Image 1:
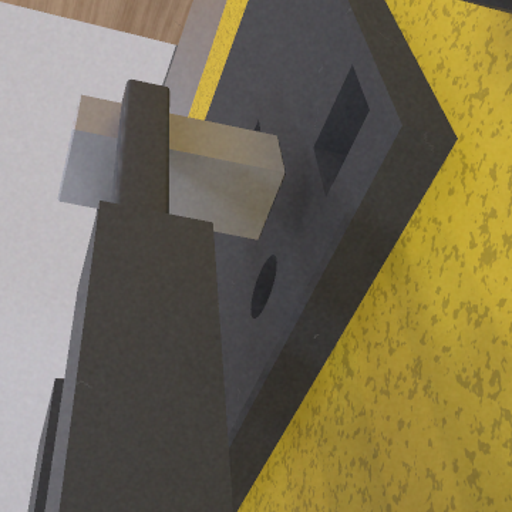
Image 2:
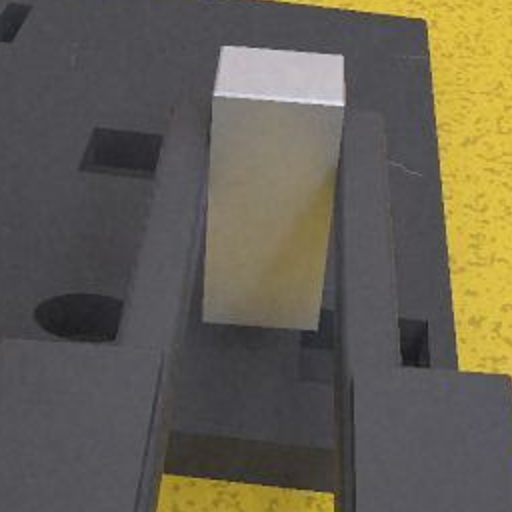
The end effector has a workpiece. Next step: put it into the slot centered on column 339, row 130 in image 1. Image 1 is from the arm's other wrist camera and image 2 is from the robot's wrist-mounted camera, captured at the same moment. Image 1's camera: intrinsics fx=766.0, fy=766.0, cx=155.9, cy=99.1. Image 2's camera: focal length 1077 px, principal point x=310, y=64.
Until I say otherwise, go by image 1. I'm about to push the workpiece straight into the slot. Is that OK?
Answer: No. Shift the workpiece 14.9 mm up in the image and 10.3 mm closer to the camera. Then guide it straight in.

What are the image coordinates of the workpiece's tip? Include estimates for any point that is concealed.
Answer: x=269, y=187

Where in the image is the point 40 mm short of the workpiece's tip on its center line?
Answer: x=85, y=150

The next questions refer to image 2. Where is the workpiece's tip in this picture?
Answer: x=262, y=298

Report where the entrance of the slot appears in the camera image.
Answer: x=365, y=349

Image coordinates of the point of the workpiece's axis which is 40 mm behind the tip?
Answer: x=279, y=94

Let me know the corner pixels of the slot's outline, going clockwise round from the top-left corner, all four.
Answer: x=303, y=306, x=427, y=321, x=432, y=396, x=297, y=380

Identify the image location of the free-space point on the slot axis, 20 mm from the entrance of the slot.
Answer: x=382, y=259

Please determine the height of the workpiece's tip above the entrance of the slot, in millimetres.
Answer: 8.5 mm

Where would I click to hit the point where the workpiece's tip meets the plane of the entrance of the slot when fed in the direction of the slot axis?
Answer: x=257, y=336

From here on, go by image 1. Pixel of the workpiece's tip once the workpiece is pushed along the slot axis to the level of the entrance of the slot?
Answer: x=306, y=196

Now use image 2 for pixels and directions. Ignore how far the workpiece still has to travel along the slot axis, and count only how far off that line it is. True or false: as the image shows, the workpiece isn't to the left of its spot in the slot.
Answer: False

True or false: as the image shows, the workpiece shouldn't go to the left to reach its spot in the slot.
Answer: True
